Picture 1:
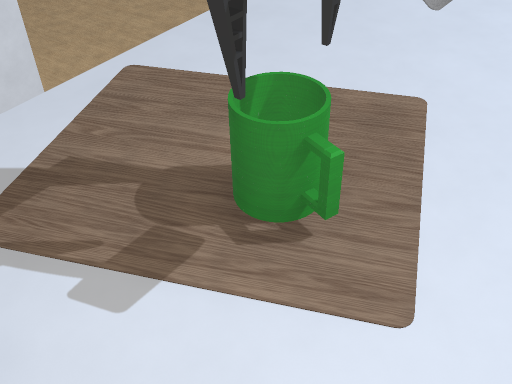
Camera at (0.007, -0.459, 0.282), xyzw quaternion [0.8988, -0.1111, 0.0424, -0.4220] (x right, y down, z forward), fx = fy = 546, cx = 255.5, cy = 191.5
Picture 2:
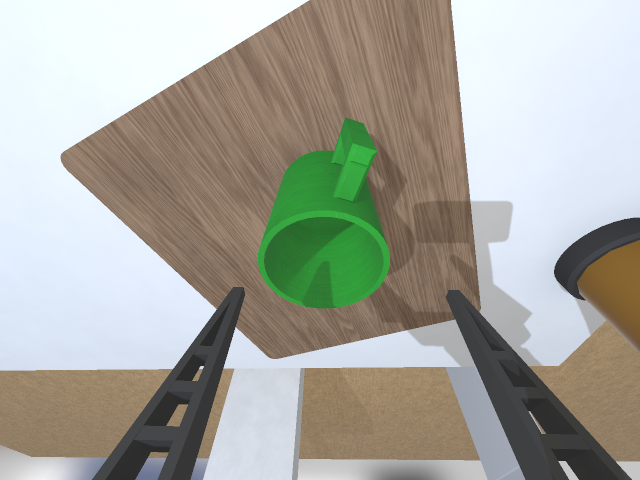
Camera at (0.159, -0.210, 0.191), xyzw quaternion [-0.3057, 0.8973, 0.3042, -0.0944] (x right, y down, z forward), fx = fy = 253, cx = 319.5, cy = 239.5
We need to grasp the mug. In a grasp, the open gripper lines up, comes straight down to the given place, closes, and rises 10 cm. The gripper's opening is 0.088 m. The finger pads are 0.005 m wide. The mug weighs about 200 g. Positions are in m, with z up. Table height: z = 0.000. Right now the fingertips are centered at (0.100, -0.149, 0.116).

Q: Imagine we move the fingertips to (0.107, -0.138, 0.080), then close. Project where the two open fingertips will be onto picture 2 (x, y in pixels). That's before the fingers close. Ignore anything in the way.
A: (239, 246) and (397, 248)

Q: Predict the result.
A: It's held firmly, and lifts cleanly.

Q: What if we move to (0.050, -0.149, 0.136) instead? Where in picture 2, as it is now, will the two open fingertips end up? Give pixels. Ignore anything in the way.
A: (334, 370) and (533, 374)

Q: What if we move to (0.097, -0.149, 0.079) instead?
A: (266, 242) and (424, 244)

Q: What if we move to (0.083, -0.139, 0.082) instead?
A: (276, 266) and (426, 268)

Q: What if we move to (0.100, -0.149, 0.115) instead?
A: (245, 287) and (445, 290)

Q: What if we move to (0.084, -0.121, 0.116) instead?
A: (247, 332) and (419, 335)

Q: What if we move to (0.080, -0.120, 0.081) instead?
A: (265, 284) and (404, 286)

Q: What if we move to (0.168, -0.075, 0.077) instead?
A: (103, 257) and (247, 259)
